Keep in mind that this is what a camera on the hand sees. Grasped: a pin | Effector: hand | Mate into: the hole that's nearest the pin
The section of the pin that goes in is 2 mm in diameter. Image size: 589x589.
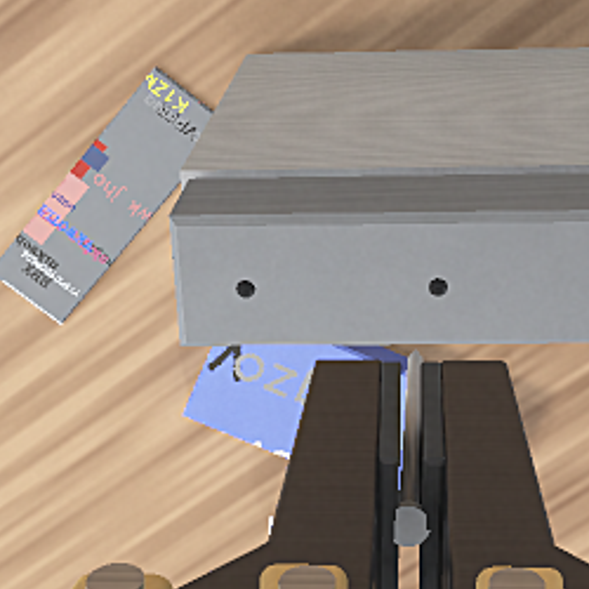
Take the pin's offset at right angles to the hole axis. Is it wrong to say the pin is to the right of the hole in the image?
Yes
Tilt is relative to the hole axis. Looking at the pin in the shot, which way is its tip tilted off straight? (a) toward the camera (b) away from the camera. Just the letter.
b
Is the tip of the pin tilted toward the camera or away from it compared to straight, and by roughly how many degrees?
Away from the camera, 5°
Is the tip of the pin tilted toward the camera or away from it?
away
